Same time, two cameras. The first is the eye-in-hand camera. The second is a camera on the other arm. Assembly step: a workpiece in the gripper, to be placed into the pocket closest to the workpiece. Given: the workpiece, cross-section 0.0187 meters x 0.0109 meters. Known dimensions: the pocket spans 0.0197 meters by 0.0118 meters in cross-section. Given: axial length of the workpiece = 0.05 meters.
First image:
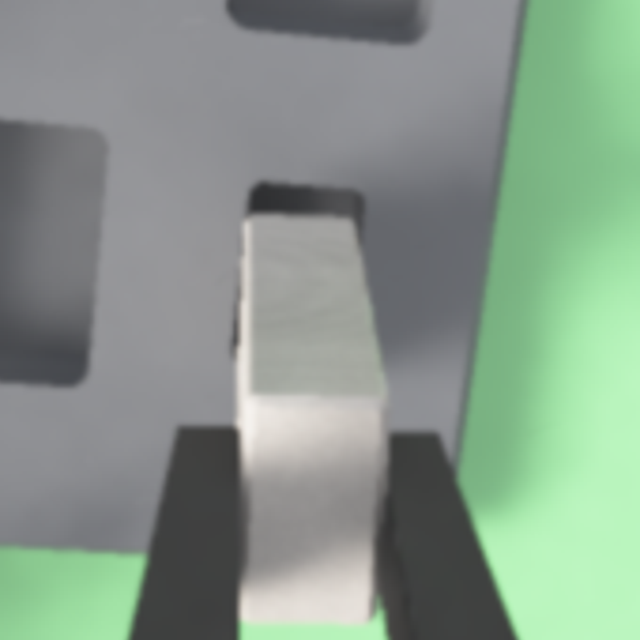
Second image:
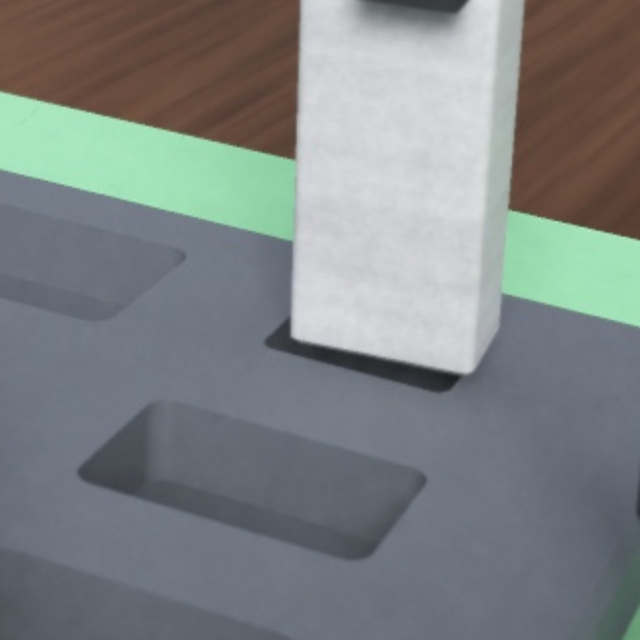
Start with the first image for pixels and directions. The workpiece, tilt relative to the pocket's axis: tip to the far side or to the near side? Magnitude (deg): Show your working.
If it were straight, the workpiece would be seen about 21° from end-on
It's seen about 19° from end-on
Its back end leans 21 - 19 = 2° to the near side, so its tip points to the far side
Answer: far side, 2 degrees

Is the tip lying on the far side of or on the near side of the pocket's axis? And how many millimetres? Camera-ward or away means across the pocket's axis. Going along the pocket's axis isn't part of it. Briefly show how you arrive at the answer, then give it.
The first image: tip at (295, 303), pocket at (297, 277)
The second image: tip at (395, 336), pocket at (373, 345)
Let g be the gap along the axis, d the offset away from the first image's camera, and s the offset to the right in the first image
s ≈ -0.7 mm
In the first image it looks 2.5 mm out along the axis: 0.34 g + 0.94 d + 0.01 s = 2.5
In the second image it looks 1.1 mm out along the axis: 0.89 g - 0.01 d + 0.46 s = 1.1
Solving: g = 1.6 mm, d = 2.1 mm
Answer: far side, 2.1 mm

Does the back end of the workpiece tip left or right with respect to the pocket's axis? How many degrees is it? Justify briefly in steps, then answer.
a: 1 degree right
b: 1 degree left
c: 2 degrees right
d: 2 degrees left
Tip at (295, 303)
30 mm back along its center line: (304, 416)
If it were straight, that would be at (320, 425)
The difference has a component of 13.9 px left
At about 11.71 px/mm, that's 13.9 / 11.71 = 1.2 mm
Its back end leans asin(1.2 / 30) = 2° that way, so its tip points right
Answer: d

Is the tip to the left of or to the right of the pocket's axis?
left

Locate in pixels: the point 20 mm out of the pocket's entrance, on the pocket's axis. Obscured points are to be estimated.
(313, 351)

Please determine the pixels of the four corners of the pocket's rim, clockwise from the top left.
(249, 180), (367, 190), (344, 371), (229, 363)

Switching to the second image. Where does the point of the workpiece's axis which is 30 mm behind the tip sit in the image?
(410, 53)

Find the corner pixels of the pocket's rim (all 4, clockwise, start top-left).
(258, 345), (306, 299), (486, 345), (446, 395)

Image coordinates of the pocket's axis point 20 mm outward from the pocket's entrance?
(391, 159)

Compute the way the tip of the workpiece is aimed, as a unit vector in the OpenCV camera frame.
[-0.04, 0.92, 0.40]

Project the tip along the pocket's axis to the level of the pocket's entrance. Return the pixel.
(393, 351)

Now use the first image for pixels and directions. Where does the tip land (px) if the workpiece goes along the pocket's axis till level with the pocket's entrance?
(294, 297)

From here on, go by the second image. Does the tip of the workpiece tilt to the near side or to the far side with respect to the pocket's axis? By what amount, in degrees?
far side, 2 degrees
